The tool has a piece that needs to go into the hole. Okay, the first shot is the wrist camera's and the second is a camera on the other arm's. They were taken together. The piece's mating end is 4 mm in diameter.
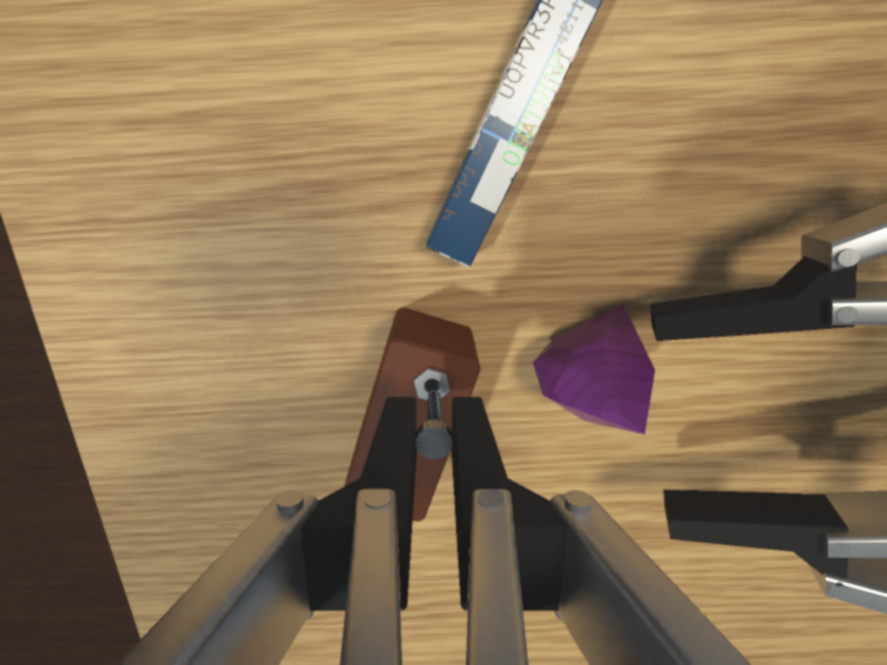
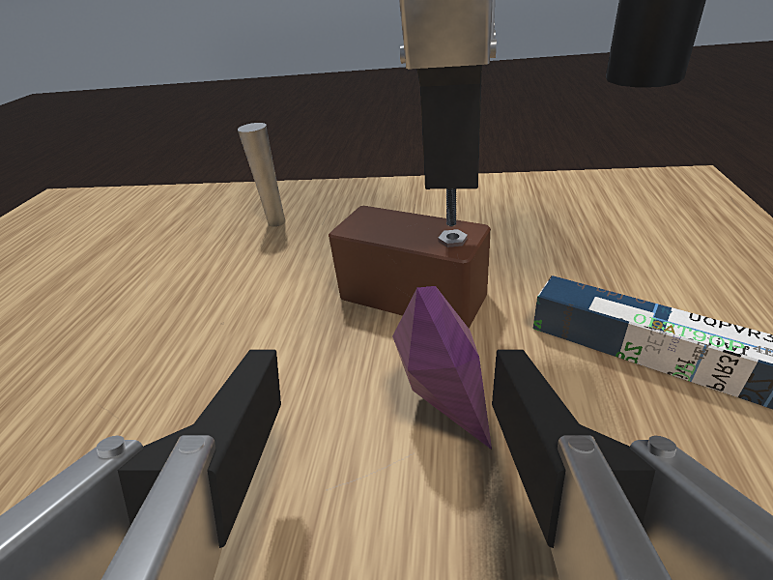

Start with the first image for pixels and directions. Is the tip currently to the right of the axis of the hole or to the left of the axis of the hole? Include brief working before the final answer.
Tip at [434, 395], hole at [432, 386]
Gap along the axis ≈ 5.9 mm
Pushed straight in, it lands at [434, 387]
Its miss has a component of 2.1 px to the right
Scale that way ≈ 3.13 px/mm
Offset = 2.1 / 3.13 = 0.7 mm
Answer: Right
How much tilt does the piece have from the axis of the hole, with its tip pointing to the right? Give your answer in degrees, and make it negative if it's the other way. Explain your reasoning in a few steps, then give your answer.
Tip at [434, 395]
20 mm back along its center line: [434, 428]
If it were straight, that would be at [434, 428]
The difference has a component of 0.0 px to the left
At about 3.7 px/mm, that's 0.0 / 3.7 = 0.0 mm
Its rear end leans asin(0.0 / 20) = 0° that way
Answer: 0
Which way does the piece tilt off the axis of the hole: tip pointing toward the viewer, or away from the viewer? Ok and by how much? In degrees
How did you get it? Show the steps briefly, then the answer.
If it were straight, the piece would be seen about 26° from end-on
It's seen about 26° from end-on
Its rear end leans 26 - 26 = 0°
Answer: 0°
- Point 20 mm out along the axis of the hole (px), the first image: [431, 416]
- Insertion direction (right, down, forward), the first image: [0.00, -0.33, 0.95]
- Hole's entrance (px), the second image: [452, 236]
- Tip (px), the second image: [451, 224]
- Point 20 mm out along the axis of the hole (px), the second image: [452, 191]
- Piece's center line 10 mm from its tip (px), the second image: [451, 201]
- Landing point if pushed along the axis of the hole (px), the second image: [451, 237]
